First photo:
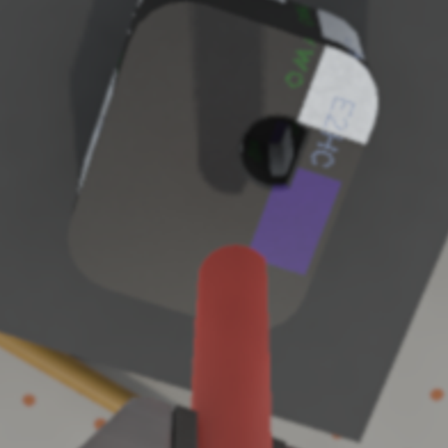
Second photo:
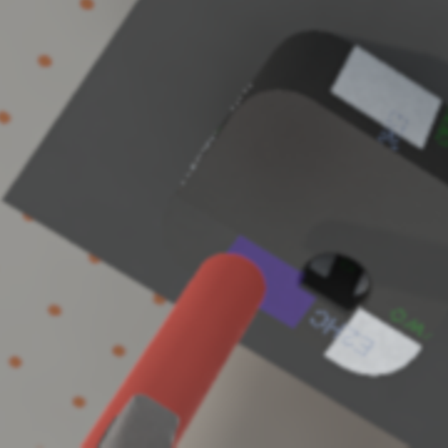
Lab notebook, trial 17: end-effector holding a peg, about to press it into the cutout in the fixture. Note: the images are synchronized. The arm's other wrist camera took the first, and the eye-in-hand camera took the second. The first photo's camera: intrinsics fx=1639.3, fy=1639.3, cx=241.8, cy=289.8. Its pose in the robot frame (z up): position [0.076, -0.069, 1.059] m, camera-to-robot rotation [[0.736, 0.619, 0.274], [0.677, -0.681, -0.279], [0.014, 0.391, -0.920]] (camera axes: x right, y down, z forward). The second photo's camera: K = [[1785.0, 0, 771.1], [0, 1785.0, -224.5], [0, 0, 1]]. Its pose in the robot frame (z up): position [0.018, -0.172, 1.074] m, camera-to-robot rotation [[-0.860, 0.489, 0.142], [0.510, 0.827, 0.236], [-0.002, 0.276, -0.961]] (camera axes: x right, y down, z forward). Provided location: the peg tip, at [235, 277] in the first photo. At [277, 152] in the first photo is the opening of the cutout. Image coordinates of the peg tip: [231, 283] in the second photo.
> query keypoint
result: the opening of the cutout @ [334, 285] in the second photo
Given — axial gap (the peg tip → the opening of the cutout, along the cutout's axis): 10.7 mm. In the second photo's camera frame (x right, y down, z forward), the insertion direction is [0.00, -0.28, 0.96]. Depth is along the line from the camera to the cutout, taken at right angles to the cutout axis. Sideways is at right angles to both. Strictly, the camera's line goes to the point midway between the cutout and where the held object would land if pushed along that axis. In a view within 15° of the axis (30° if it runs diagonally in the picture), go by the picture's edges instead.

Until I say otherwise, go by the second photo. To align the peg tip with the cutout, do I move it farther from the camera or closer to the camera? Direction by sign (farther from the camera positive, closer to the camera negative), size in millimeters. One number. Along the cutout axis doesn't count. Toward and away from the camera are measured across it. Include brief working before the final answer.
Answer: The second photo: leading end at [231, 283], cutout at [334, 285]
The first photo: leading end at [235, 277], cutout at [277, 152]
Let g be the gap along the axis, d the offset away from the second photo's camera, and s the offset to the right in the second photo
s ≈ -10.0 mm
In the second photo it looks 3.5 mm out along the axis: 0.56 g + 0.82 d + 0.03 s = 3.5
In the first photo it looks -5.4 mm across the axis (right is positive): 0.96 d + 0.28 s = -5.4
Solving: g = 10.8 mm, d = -2.7 mm
Answer: 2.7
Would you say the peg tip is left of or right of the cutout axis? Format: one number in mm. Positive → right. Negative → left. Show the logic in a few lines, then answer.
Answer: Leading end at [231, 283], cutout at [334, 285]
Gap along the axis ≈ 10.7 mm
Pushed straight in, it lands at [260, 230]
Its miss has a component of 90.9 px left
Scale that way ≈ 9.12 px/mm
Offset = 90.9 / 9.12 = 10.0 mm
Answer: -10.0
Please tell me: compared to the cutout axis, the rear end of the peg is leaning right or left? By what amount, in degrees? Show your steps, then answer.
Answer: Leading end at [231, 283]
20 mm back along its center line: [161, 396]
If it were straight, that would be at [169, 401]
The difference has a component of 9.6 px left
At about 10.84 px/mm, that's 9.6 / 10.84 = 0.9 mm
Its rear end leans asin(0.9 / 20) = 3° that way, so its leading end points right
Answer: Left, 3°
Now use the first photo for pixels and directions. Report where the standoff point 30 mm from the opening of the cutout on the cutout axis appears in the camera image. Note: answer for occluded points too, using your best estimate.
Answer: [288, 263]
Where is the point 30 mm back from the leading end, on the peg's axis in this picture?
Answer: [233, 433]
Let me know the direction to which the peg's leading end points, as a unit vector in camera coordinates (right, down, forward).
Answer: [0.00, -0.43, 0.90]
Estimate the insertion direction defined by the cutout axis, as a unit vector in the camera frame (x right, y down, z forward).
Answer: [-0.01, -0.39, 0.92]
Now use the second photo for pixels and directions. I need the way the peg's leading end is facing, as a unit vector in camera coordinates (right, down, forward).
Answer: [0.04, -0.25, 0.97]
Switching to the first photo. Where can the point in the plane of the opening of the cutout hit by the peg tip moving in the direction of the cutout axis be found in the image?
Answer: [234, 238]
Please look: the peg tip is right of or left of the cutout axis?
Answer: Left
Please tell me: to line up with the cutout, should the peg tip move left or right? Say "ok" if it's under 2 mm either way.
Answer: Right
